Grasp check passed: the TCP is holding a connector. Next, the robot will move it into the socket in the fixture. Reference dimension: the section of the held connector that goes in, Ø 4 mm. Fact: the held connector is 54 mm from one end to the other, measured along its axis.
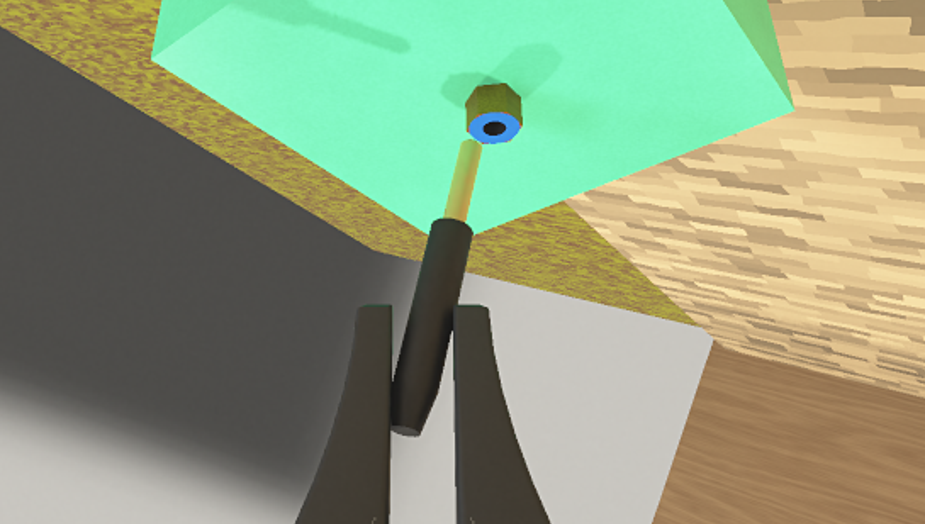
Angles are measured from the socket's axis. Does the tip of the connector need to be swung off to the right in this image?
No.
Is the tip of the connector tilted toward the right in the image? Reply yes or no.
yes
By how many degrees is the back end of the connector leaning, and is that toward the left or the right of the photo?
12°, toward the left.
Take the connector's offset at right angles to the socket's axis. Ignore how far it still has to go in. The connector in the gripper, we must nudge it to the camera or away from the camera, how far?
Away from the camera, 7.6 mm.
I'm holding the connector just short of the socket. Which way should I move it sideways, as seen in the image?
Right.
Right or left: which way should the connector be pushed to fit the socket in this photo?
It should be pushed to the right.
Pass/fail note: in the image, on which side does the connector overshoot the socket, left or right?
Left
